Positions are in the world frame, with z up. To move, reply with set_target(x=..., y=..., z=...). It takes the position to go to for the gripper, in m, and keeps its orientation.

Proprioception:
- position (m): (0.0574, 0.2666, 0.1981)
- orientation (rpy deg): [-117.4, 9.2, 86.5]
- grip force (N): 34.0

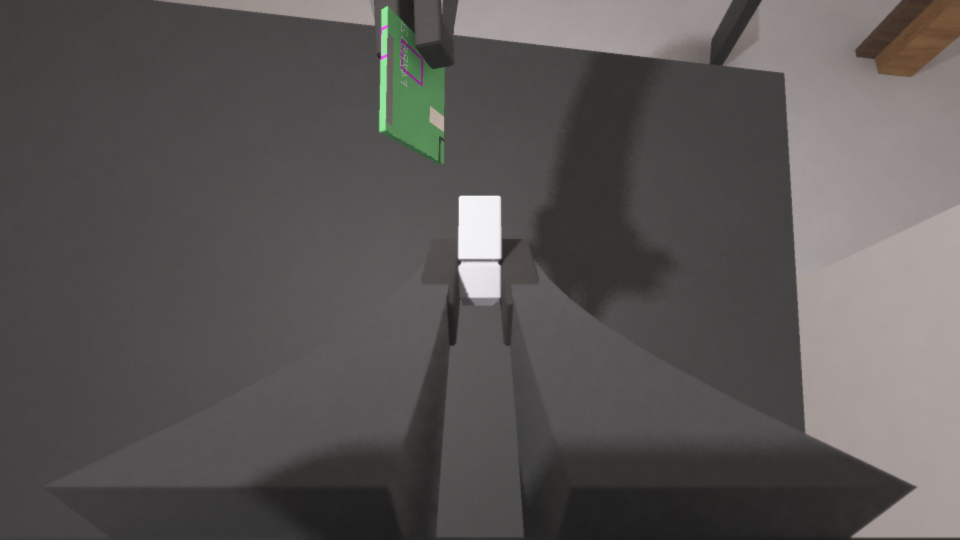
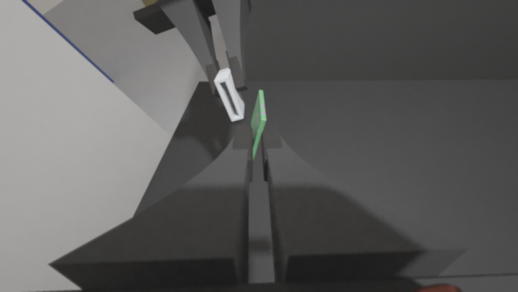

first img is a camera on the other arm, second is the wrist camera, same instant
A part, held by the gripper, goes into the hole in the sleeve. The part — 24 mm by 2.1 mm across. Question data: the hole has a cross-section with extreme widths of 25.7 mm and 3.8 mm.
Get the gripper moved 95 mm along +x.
set_target(x=0.1524, y=0.2666, z=0.1981)
